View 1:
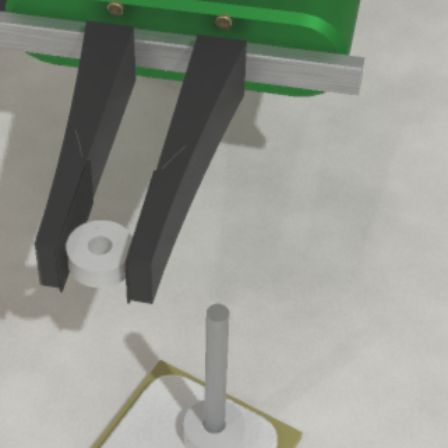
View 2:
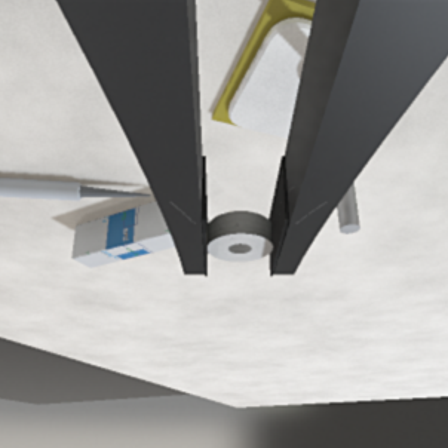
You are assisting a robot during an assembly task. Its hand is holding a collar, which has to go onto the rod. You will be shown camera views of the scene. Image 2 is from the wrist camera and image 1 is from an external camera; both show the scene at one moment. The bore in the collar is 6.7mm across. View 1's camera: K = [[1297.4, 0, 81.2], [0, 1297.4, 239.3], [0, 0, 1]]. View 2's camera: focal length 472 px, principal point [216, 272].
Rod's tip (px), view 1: [217, 312]
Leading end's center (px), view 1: [101, 262]
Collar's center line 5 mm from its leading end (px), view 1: [100, 250]
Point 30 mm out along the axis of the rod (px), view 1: [220, 239]
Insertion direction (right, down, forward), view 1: [0.06, 0.65, 0.75]
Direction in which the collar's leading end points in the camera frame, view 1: [0.06, 0.65, 0.75]
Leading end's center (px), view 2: [239, 226]
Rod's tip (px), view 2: [349, 229]
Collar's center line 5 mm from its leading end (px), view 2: [239, 241]
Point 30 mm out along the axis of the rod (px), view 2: [361, 324]
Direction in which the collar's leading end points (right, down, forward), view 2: [0.00, -0.92, 0.38]
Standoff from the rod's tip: 3 mm
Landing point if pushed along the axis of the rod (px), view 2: [239, 216]
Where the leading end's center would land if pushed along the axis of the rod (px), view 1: [101, 269]
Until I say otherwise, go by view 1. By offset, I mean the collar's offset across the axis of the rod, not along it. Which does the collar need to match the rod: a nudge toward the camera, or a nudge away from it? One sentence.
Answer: It needs a nudge toward the camera.
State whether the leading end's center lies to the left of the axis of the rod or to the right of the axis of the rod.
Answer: Left
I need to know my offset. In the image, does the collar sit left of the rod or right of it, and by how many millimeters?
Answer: Left of it, 31 mm
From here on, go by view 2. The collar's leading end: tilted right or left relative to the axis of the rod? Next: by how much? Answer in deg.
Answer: 0.0°
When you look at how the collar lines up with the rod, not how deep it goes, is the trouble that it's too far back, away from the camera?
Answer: No
